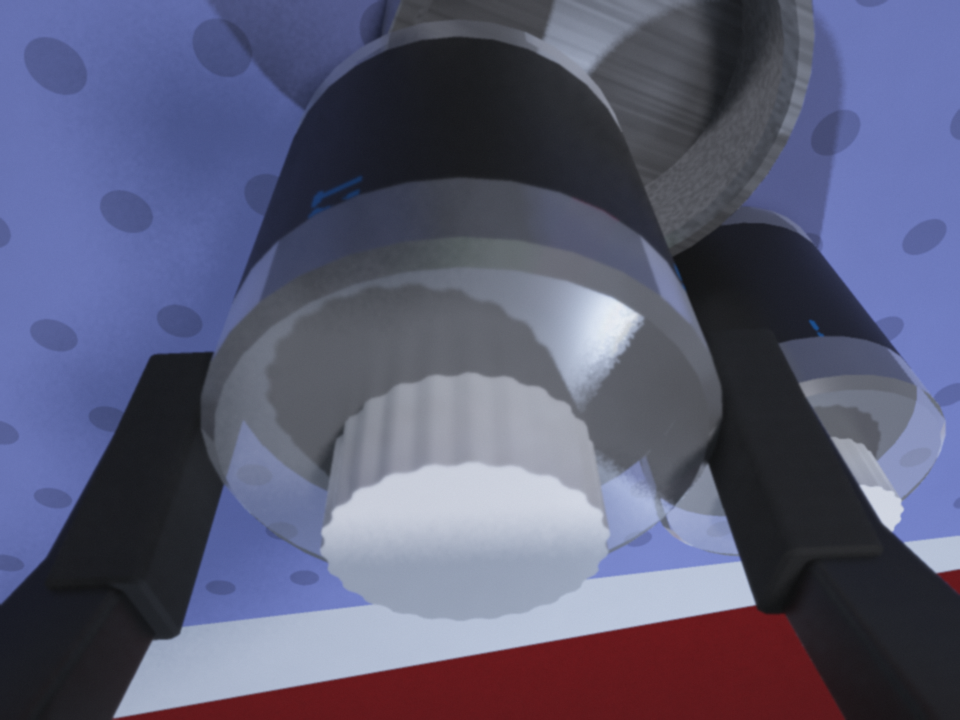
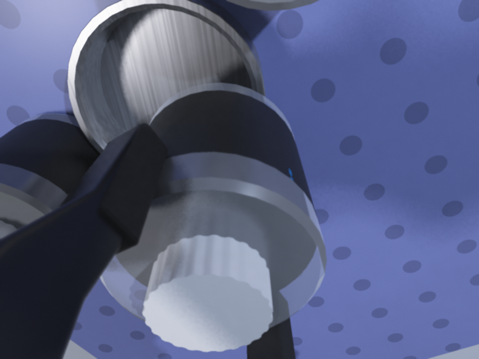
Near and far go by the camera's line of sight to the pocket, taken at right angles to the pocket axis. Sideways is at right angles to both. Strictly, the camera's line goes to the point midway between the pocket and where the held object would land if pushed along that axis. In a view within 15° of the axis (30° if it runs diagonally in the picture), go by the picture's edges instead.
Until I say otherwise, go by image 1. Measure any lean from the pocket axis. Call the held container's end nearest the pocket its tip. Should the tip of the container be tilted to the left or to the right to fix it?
The tip should be tilted to the left.
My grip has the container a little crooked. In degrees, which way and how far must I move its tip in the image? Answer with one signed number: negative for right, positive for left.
3°
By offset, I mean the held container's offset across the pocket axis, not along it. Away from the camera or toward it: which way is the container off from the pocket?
away
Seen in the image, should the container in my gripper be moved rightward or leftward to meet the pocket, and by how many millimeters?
Rightward, 28.7 mm
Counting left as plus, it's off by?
28.7 mm
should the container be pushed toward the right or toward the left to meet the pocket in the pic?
toward the right
